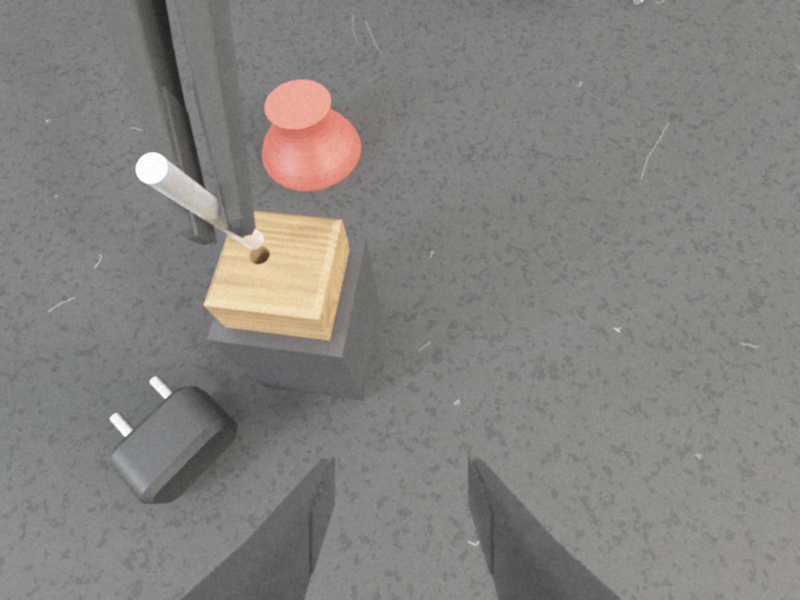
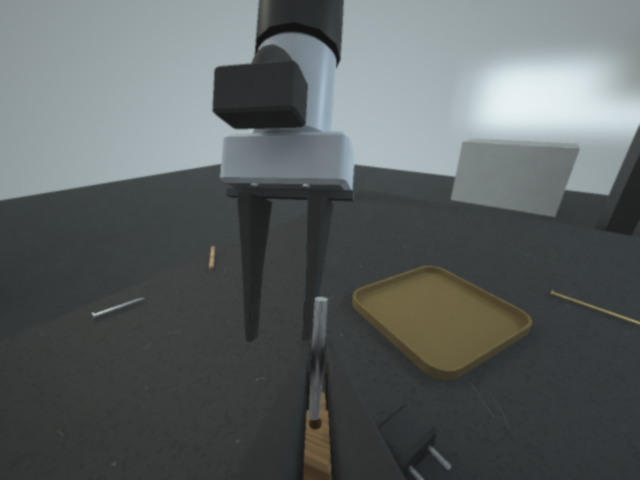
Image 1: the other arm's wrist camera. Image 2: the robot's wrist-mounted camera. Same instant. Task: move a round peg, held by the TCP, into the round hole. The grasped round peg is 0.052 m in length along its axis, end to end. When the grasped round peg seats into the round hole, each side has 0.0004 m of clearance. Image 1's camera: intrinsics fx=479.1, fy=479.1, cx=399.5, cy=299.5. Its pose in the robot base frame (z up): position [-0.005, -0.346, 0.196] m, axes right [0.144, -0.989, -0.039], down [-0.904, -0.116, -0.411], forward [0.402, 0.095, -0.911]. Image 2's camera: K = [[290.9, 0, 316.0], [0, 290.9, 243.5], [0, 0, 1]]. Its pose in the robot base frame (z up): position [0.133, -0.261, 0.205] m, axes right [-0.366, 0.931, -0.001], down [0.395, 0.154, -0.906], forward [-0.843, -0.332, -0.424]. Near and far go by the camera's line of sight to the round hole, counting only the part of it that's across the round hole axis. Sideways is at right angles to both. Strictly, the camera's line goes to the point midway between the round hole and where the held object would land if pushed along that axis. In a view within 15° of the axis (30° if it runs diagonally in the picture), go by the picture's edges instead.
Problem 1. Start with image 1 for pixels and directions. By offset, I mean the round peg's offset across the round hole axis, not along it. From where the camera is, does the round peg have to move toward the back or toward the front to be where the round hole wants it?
front
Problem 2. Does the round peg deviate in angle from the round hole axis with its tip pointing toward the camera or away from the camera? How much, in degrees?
away, 16°
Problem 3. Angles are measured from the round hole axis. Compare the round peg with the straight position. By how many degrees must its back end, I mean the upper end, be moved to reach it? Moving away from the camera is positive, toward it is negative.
+16°
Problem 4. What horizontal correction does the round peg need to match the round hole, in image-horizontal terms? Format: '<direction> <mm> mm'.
left 1.0 mm
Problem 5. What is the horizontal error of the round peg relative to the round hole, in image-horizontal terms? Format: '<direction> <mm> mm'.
right 1.0 mm
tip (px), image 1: (254, 240)
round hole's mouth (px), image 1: (259, 255)
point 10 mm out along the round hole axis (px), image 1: (248, 236)
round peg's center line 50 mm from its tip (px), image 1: (158, 172)
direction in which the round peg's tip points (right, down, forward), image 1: [0.03, 0.11, 0.99]
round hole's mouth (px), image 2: (315, 422)
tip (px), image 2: (313, 415)
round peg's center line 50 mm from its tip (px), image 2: (321, 303)
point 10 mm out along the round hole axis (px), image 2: (315, 407)
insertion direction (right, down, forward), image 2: [0.00, 0.91, 0.42]
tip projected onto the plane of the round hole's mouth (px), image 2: (313, 425)
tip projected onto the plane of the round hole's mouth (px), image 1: (261, 251)
